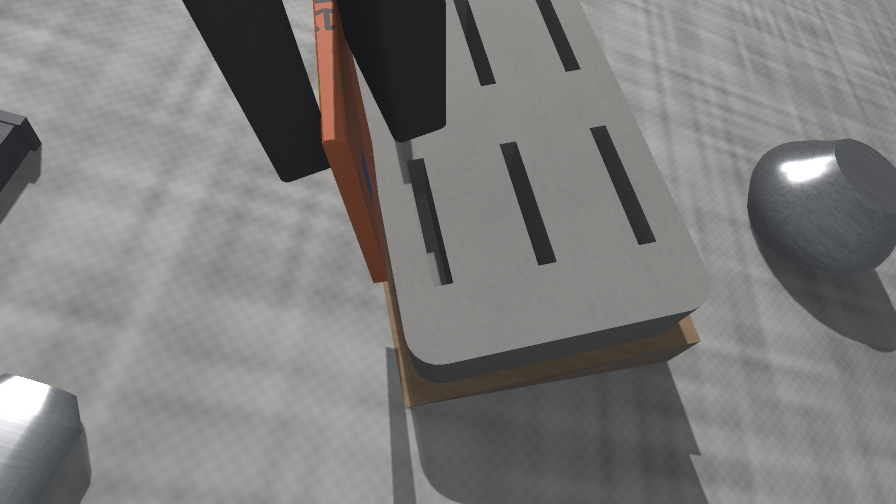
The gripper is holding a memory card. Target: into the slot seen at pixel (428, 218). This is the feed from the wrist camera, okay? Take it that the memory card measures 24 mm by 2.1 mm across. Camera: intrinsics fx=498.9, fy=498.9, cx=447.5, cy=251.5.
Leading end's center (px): (373, 209)
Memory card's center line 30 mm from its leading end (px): (330, 54)
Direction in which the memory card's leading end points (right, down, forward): [0.00, 0.42, 0.91]
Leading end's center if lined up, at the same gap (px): (426, 187)
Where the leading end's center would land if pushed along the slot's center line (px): (380, 238)
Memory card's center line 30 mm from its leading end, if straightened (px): (330, 54)

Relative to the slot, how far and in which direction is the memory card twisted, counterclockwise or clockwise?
It's twisted 3.3° clockwise.

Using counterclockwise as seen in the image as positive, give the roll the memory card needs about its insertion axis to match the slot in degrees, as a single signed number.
3.3

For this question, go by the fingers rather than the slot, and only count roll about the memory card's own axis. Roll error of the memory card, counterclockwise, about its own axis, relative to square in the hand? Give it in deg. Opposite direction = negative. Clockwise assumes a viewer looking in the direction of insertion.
-14.6

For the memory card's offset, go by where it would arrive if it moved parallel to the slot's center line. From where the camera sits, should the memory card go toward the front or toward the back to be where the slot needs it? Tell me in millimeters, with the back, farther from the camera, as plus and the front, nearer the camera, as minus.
+2 mm

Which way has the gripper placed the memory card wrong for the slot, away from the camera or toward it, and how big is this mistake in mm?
Toward the camera, 2 mm.
